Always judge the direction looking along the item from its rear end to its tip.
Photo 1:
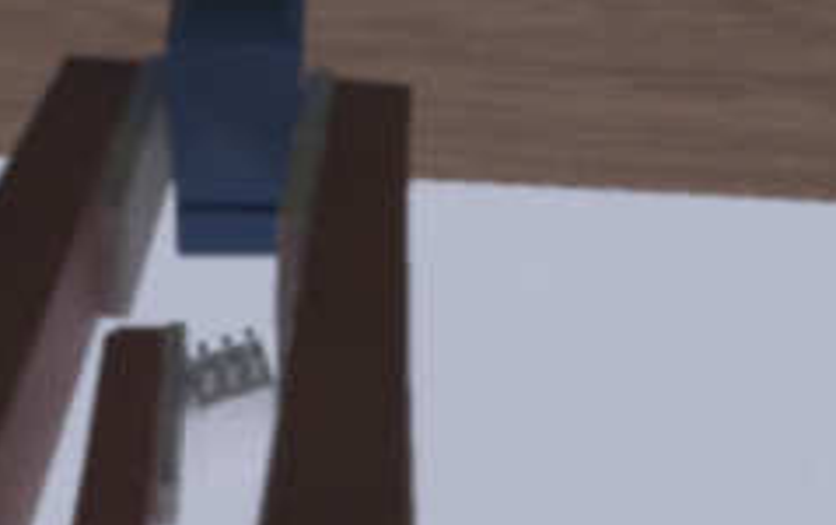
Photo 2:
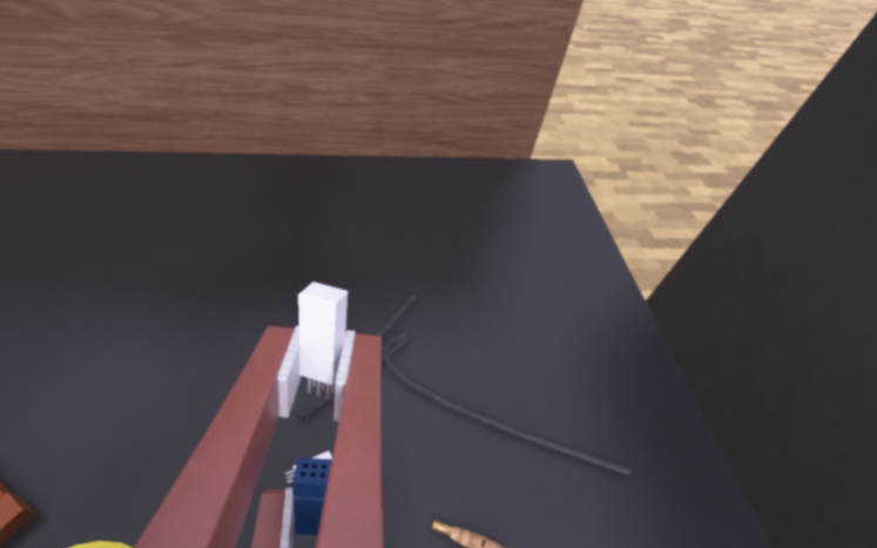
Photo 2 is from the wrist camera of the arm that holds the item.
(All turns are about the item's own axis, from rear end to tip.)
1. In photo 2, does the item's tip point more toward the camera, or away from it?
away
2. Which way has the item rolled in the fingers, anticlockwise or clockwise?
clockwise
